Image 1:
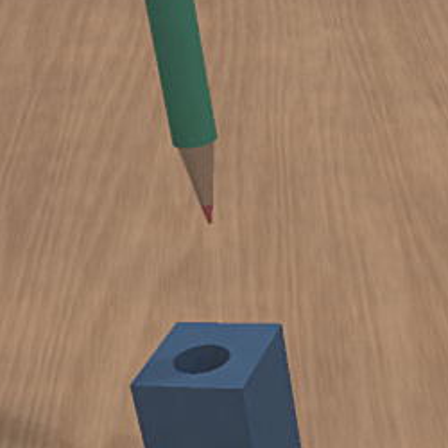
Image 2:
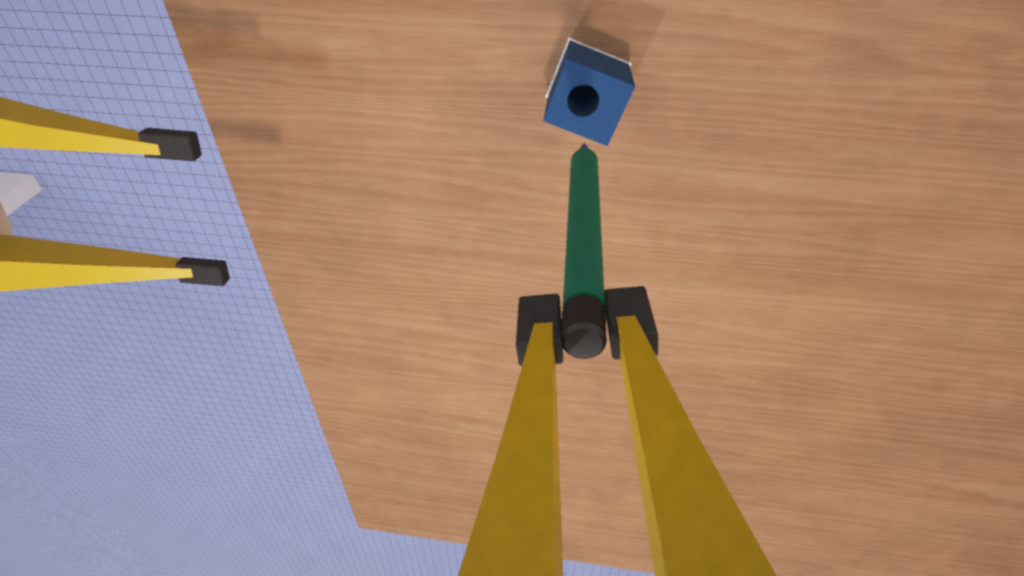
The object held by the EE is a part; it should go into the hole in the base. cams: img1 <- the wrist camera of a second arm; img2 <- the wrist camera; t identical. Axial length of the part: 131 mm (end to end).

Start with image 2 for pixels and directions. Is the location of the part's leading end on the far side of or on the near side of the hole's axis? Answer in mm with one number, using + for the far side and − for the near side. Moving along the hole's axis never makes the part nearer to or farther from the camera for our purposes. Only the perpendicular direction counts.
7.9
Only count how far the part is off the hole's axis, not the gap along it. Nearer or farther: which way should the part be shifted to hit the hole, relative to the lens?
Nearer
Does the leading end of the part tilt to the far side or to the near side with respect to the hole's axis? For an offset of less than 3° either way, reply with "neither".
neither
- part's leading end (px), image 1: (210, 223)
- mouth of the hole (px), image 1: (201, 359)
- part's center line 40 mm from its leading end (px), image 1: (177, 46)
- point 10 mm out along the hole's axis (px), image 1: (194, 322)
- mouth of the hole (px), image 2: (583, 100)
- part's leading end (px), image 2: (584, 143)
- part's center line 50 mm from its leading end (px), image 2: (584, 194)
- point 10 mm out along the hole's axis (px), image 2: (583, 107)
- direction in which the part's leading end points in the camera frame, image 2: [0.10, -0.53, 0.84]
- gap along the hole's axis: 33.4 mm
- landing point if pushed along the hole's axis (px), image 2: (584, 118)
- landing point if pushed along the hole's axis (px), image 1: (233, 352)
